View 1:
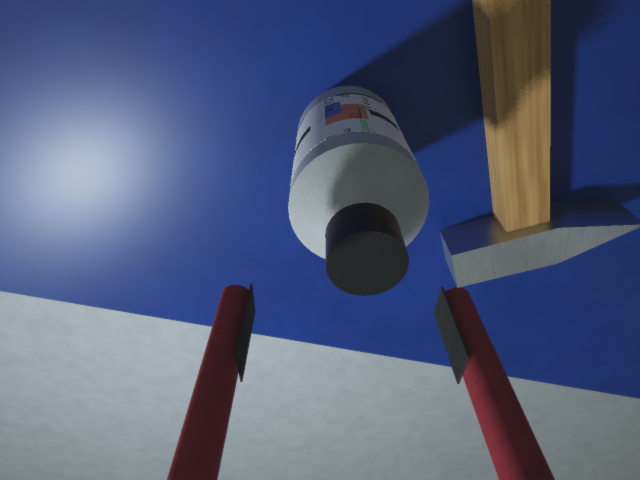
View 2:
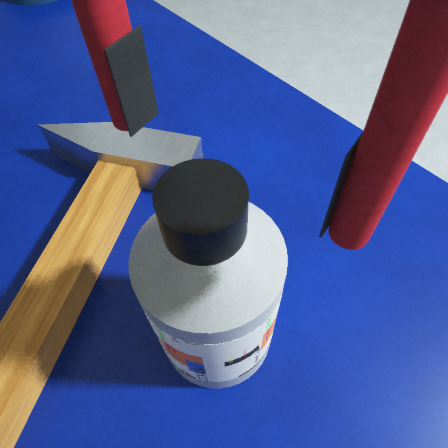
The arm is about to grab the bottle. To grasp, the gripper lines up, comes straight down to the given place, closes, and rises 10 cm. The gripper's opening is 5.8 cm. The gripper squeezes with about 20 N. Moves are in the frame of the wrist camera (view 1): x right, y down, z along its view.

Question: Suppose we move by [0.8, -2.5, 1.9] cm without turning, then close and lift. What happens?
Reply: It's held firmly, and lifts cleanly.

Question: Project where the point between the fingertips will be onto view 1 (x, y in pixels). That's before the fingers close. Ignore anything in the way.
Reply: [364, 222]

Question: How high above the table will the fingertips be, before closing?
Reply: 10.3 cm

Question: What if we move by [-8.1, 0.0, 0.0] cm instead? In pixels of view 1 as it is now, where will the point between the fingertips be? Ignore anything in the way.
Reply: [90, 299]

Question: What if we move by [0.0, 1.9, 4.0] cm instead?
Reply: [340, 328]
